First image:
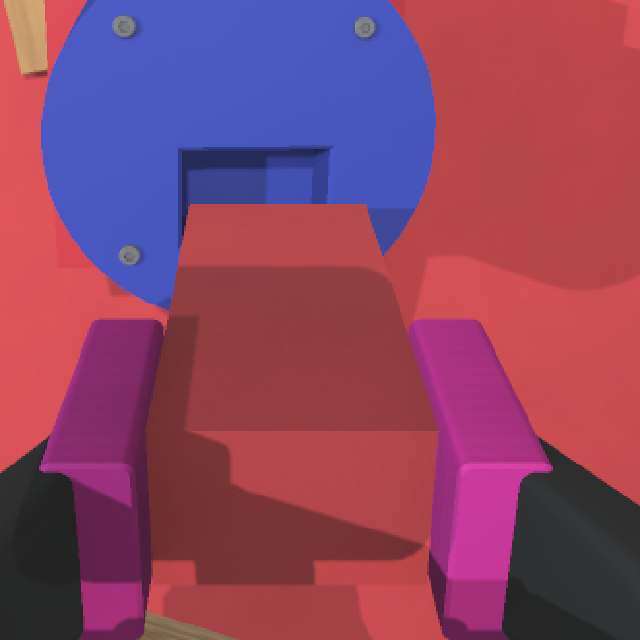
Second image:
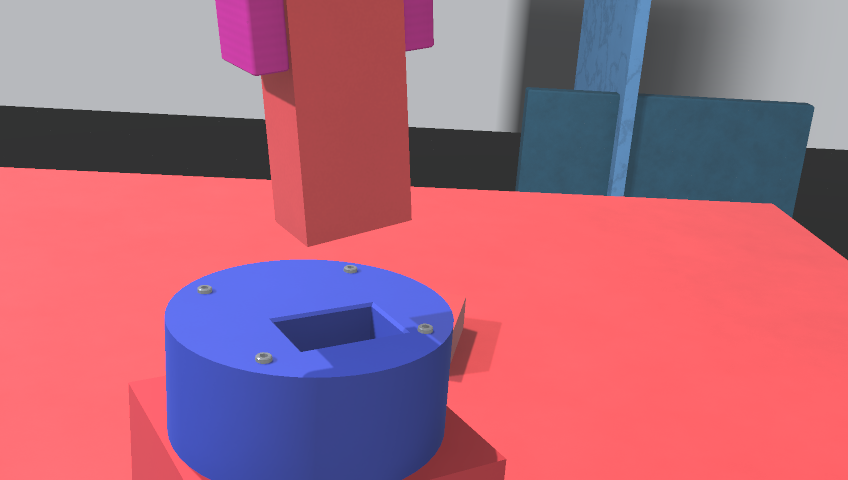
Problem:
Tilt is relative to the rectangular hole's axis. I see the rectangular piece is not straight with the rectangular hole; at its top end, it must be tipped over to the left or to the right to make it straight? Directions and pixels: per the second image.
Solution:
It must be tipped to the right.

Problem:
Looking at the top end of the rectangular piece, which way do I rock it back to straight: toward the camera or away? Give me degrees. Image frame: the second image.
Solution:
Away from the camera, 4°
